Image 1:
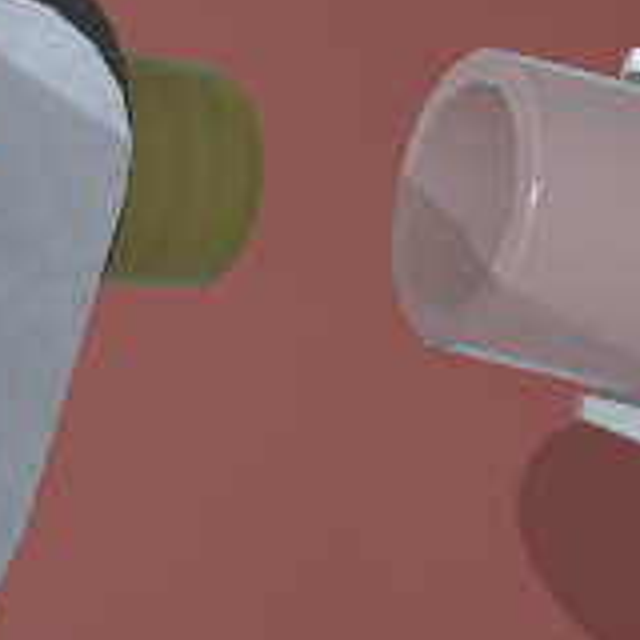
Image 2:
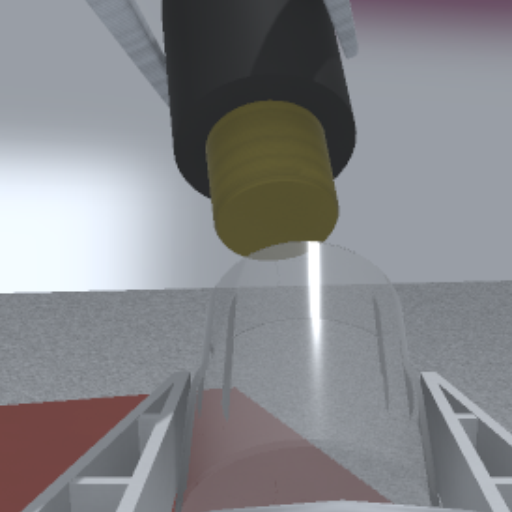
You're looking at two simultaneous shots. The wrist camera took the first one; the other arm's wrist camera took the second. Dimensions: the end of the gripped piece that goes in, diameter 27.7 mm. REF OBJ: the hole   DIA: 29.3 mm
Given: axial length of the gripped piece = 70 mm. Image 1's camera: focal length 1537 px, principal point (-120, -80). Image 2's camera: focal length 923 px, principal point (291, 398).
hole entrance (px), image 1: (457, 194)
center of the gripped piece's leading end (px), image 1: (198, 176)
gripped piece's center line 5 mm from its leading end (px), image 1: (163, 172)
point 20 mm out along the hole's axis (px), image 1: (304, 157)
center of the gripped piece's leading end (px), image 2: (277, 223)
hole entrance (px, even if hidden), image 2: (304, 322)
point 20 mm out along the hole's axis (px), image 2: (303, 263)
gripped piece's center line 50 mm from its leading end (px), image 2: (253, 64)
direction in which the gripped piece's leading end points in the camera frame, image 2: [0.13, 0.87, -0.48]
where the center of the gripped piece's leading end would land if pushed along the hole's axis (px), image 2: (275, 316)
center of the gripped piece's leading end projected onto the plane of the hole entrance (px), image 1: (455, 238)
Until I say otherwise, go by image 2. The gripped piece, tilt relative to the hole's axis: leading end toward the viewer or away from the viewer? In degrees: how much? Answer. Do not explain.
away, 18°
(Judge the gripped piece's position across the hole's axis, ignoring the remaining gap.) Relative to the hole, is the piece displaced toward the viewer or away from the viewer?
Toward the viewer
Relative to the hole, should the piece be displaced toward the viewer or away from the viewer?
Away from the viewer
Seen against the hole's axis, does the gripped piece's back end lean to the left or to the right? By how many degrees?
left, 7°
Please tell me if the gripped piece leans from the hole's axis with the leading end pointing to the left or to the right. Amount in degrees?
right, 7°
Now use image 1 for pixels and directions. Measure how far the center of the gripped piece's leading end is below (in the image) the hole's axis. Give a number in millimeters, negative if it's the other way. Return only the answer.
5.3
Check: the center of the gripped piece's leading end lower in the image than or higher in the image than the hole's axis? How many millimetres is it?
lower, 5.3 mm
